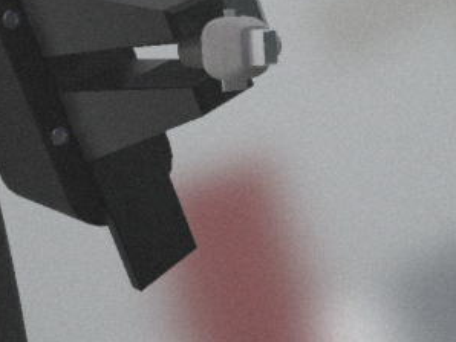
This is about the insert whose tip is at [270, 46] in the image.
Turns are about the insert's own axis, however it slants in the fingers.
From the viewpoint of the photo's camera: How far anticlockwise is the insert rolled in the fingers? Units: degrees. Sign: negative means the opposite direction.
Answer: -19
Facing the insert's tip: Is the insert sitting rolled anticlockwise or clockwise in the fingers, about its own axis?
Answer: clockwise
